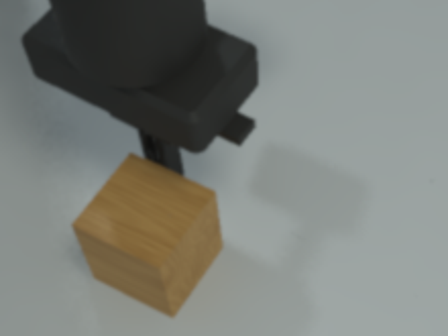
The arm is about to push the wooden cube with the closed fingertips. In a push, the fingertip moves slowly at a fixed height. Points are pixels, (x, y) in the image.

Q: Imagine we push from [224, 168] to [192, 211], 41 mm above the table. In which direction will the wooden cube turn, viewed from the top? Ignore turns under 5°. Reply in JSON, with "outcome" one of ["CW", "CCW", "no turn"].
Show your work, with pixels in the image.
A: In the image, it goes mostly down.
The center of mass is at [152, 236]. Projected to the push's height, it's at [147, 220].
The push's line passes right of the center of mass.
Pushing down, right of the center of mass, turns it clockwise.
Answer: {"outcome": "CW"}
